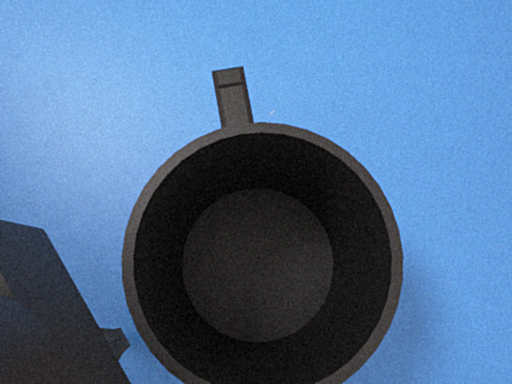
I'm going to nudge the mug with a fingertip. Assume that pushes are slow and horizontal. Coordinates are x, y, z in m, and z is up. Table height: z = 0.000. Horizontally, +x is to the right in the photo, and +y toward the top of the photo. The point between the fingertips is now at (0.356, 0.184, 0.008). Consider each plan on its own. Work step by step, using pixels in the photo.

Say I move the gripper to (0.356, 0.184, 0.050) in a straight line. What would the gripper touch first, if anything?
Path of the gripper's tip: (120, 340) to (86, 357)
Height above the table: 0.008 m to 0.050 m
Nothing is in the way.
Answer: Nothing

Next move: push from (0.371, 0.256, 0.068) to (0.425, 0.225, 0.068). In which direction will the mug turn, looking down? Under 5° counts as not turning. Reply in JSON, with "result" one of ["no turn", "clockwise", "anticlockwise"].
Center of mass: (256, 247)
Path: (122, 165) to (265, 247)
The line of the push goes through the center of mass.
That leaves almost no lever to turn it.
Answer: {"result": "no turn"}

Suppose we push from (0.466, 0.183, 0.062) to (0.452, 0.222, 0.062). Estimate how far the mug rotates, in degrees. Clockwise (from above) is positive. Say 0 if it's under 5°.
Center of mass: (256, 247)
Path: (379, 367) to (335, 257)
Looking along the push, its line passes 0.026 m right of the center of mass.
Pushing on the right turns it counterclockwise.
Answer: -17

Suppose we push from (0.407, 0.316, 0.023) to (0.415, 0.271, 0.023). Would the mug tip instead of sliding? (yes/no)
Center of mass: (256, 247)
Path: (228, 77) to (243, 160)
The push is 0.023 m up, and the edge of the base is 0.049 m past the center of mass.
Tipping takes table friction over about 2.1, and most tables have less.
Answer: no
